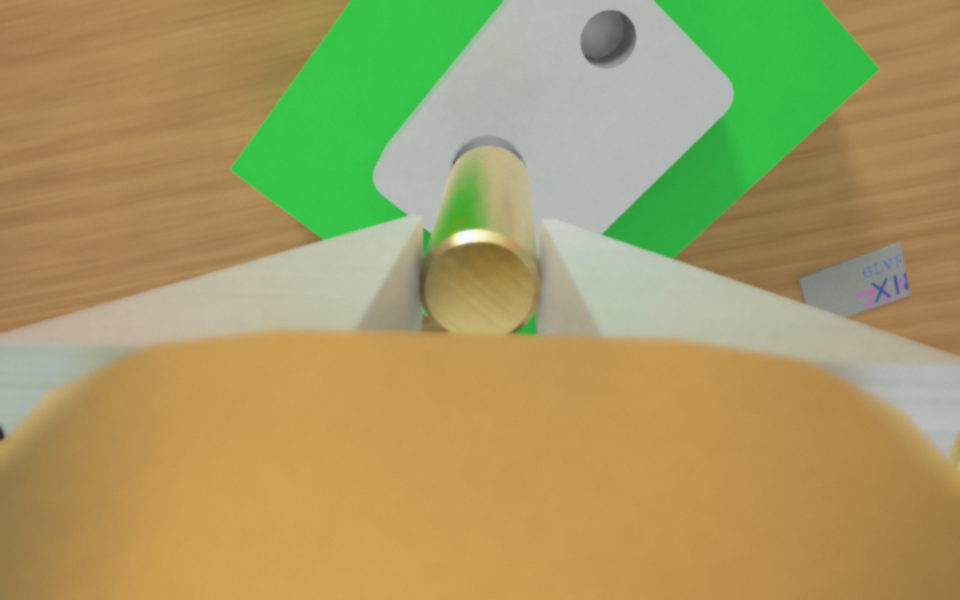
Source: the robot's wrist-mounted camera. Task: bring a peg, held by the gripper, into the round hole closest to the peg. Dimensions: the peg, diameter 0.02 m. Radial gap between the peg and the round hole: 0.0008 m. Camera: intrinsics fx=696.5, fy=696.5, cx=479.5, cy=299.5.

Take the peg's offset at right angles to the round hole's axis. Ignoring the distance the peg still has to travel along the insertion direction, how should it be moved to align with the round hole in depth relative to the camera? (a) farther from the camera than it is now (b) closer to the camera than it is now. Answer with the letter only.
a
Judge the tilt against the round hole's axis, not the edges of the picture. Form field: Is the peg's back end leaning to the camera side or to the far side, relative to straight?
The back end leans 3° to the camera side.
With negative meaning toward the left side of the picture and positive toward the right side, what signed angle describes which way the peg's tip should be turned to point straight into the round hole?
-2°
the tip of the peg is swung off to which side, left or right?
right
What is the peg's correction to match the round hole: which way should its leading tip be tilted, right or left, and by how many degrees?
Left, 2 degrees
